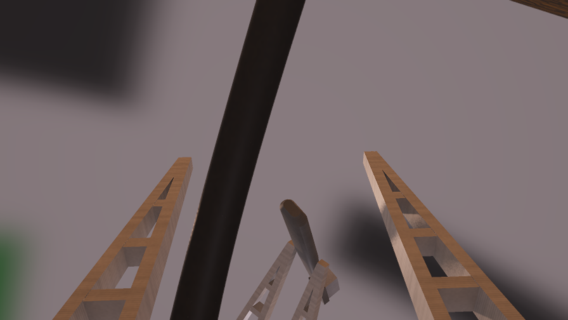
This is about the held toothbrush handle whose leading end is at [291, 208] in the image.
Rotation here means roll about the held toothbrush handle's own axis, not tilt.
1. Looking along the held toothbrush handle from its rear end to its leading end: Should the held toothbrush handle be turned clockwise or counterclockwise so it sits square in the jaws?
clockwise
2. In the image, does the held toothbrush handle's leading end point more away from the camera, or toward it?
toward
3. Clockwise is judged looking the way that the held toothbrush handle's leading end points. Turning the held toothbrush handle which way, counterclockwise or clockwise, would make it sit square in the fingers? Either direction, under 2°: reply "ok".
clockwise
